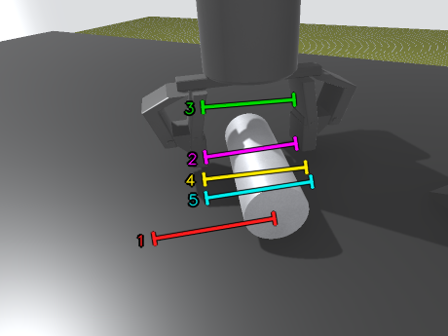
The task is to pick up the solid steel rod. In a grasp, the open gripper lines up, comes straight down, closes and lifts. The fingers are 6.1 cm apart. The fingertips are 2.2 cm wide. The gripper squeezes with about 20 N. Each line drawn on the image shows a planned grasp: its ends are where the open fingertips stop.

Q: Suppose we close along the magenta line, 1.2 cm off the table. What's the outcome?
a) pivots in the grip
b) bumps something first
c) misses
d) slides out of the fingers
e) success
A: e
